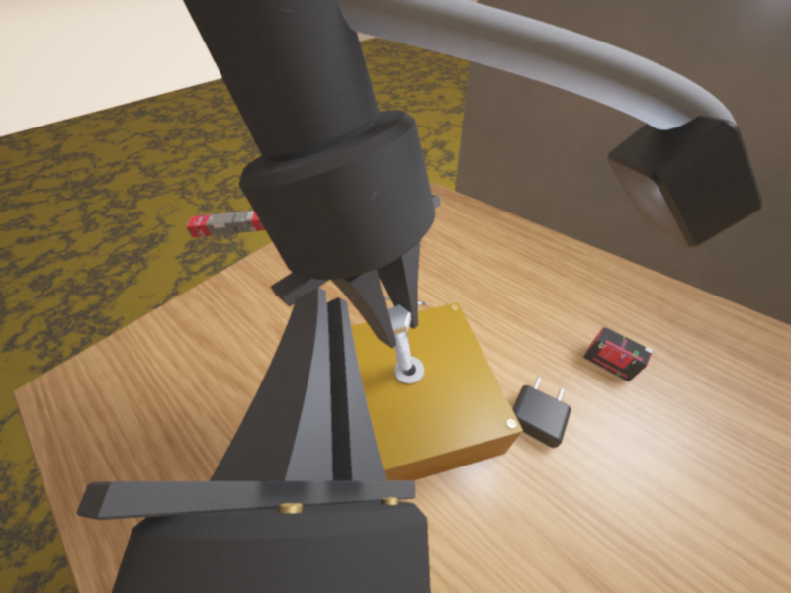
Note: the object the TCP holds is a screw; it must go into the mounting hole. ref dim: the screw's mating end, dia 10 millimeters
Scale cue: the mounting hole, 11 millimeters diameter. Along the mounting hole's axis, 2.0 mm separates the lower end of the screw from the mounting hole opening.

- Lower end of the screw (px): (405, 364)
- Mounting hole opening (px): (409, 369)
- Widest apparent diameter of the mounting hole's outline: 15 px
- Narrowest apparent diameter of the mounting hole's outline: 13 px
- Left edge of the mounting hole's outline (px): (401, 369)
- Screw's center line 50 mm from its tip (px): (398, 328)
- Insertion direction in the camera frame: [0.03, 0.66, 0.75]
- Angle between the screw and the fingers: 17°
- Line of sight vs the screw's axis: 26°
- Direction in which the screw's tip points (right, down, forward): [0.11, 0.60, 0.79]
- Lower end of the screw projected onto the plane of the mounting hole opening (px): (405, 365)
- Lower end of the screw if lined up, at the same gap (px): (409, 367)

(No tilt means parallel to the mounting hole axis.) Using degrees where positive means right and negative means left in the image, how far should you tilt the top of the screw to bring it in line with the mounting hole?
5°

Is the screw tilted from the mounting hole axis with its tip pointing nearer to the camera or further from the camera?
Further

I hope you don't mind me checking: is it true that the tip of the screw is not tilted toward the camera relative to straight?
Yes

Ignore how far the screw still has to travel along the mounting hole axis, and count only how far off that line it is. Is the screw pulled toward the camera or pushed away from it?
pushed
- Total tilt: 6°
